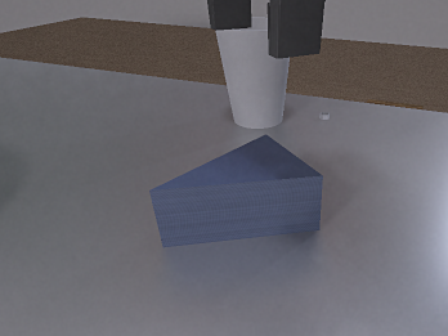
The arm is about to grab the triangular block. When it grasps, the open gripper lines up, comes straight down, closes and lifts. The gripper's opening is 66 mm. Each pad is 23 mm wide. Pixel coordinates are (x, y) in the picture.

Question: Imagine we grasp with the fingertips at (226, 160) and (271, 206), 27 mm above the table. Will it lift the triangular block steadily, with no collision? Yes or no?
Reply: Yes
